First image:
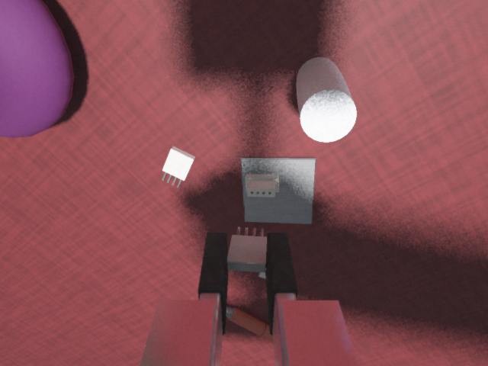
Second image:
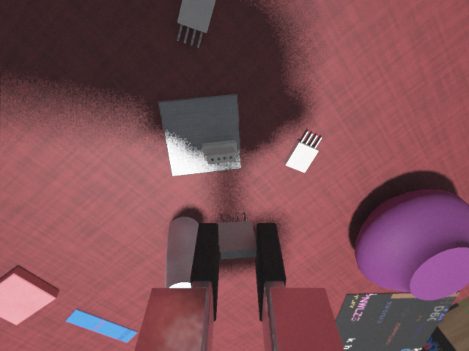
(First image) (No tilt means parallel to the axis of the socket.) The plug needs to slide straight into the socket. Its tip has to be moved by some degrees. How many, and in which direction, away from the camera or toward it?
4 degrees, toward the camera.
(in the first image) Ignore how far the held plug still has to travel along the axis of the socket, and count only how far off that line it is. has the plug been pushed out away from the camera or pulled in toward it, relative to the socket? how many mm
pulled in toward the camera, 7.9 mm
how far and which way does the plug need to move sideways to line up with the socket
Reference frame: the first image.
2.0 mm right
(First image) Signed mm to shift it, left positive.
-2.0 mm
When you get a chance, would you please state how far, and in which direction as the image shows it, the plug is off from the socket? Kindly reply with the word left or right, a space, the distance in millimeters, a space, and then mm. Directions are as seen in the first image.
left 2.0 mm
